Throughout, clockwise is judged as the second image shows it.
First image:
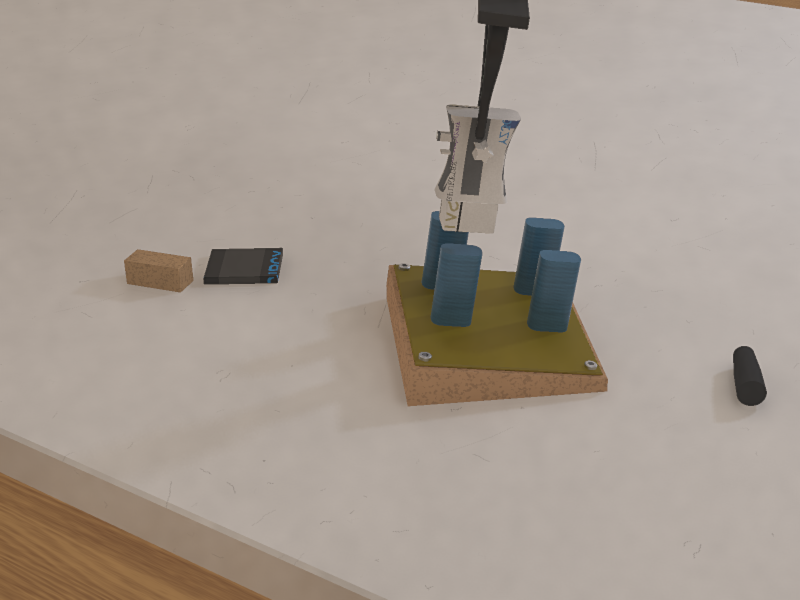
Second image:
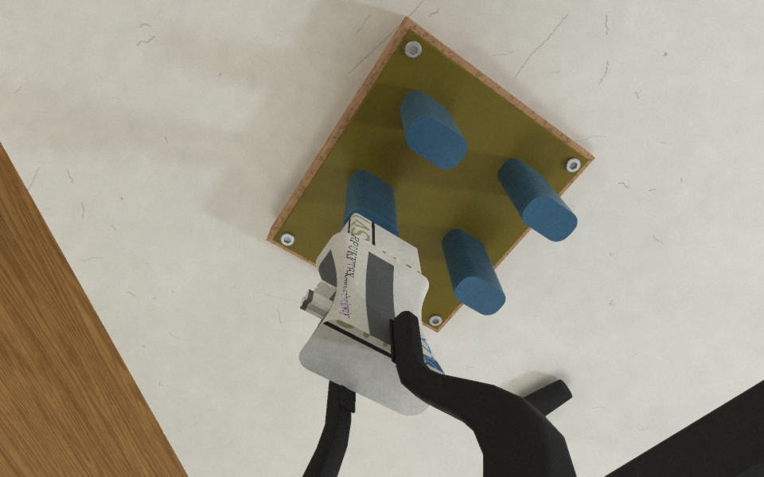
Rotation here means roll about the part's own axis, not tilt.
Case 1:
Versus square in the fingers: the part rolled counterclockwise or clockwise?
counterclockwise
